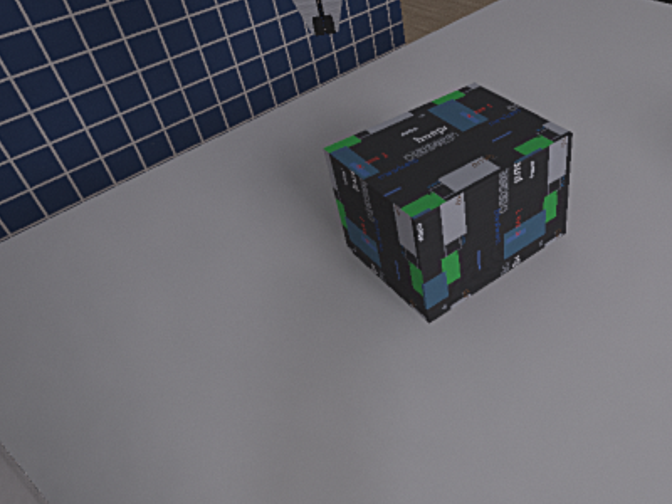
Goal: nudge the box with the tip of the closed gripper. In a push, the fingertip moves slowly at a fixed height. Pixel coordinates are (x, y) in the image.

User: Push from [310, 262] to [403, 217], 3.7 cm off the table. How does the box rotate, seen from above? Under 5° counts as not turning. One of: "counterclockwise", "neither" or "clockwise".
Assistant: neither
